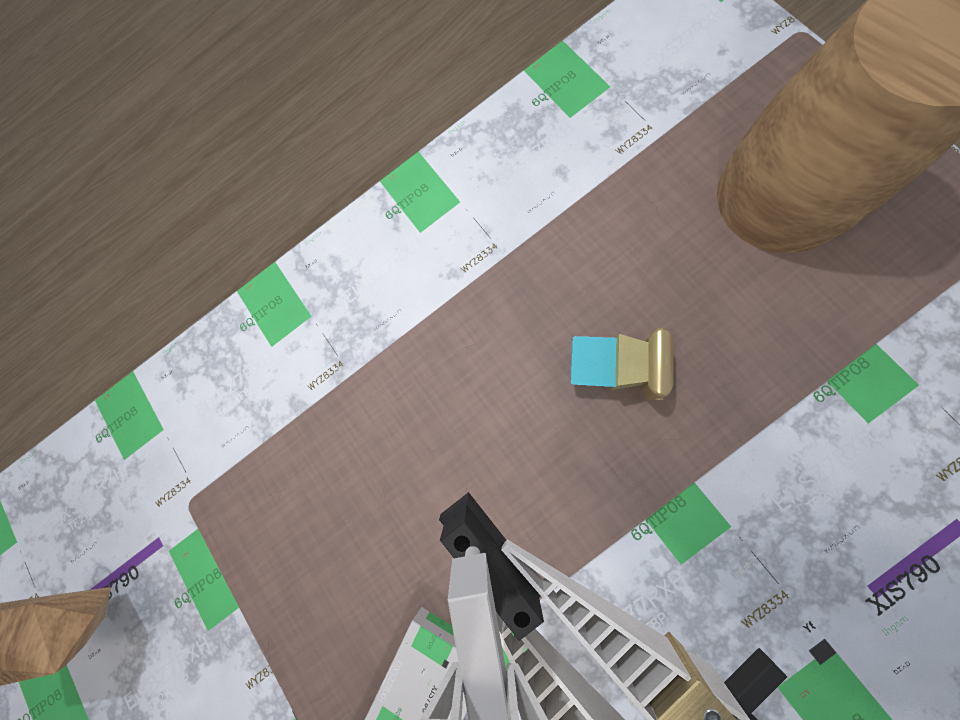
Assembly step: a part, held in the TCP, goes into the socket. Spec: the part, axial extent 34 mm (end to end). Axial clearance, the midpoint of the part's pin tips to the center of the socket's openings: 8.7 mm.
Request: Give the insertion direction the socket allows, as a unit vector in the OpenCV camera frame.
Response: [0.02, -0.01, 1.00]
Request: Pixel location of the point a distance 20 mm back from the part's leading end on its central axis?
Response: (483, 649)
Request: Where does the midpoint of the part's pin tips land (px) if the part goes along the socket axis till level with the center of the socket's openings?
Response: (482, 587)
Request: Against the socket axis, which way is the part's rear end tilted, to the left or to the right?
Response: Right
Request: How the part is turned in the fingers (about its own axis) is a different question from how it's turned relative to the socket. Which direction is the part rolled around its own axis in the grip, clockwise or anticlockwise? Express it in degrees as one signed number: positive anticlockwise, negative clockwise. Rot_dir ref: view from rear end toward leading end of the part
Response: 11
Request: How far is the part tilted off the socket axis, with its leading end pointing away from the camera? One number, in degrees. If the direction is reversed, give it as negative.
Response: 1
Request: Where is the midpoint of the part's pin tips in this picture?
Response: (481, 604)
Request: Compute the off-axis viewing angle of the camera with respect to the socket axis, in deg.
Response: 28
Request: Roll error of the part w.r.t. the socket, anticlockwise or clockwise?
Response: Clockwise
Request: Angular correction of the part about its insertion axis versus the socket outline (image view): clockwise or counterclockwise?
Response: counterclockwise
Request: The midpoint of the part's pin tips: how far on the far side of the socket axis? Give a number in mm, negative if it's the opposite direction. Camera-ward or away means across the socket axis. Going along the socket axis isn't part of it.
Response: 2
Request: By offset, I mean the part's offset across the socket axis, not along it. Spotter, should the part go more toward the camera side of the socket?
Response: Yes
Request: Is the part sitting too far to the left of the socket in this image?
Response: Yes
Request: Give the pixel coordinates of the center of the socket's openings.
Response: (491, 581)
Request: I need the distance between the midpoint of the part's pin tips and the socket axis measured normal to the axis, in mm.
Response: 4
